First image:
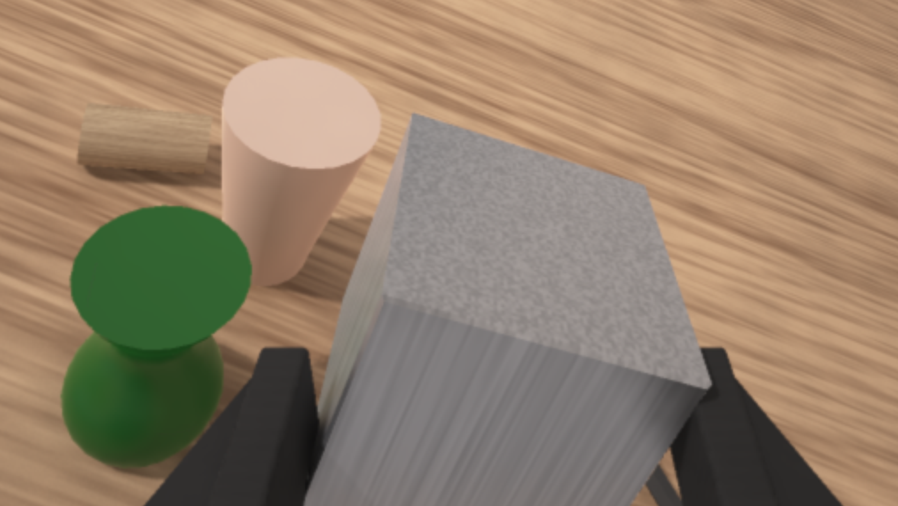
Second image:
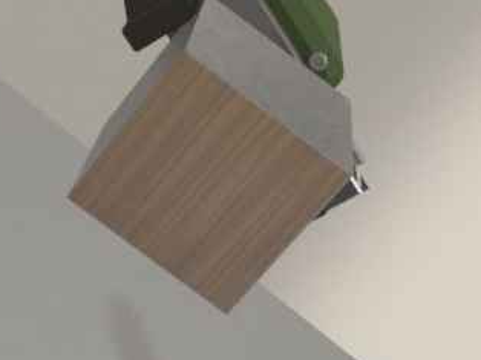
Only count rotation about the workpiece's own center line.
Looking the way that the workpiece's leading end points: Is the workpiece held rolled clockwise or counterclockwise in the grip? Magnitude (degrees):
Clockwise, 20°
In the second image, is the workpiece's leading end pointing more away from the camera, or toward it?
Toward
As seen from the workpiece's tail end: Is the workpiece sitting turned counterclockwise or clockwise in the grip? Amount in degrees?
Clockwise, 20°
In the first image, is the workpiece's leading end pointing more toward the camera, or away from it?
Away
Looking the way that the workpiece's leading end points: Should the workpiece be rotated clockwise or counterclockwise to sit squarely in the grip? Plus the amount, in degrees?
Counterclockwise, 20°
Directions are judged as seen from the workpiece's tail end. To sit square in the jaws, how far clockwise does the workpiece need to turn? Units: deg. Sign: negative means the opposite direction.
-20
